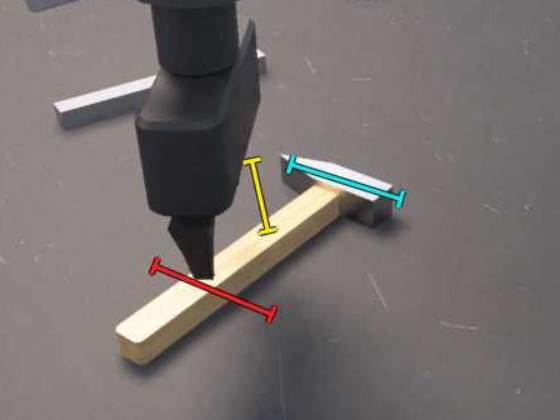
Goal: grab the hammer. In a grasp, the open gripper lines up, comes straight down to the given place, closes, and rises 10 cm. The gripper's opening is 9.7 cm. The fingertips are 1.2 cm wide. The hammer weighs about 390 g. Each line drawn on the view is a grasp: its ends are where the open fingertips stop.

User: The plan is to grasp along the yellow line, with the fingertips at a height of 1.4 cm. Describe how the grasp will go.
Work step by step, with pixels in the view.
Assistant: Open fingertips: [251, 160] and [267, 231]
Way in: a finger hits the hammer at [260, 227].
Answer: A finger hits the hammer on the way in.
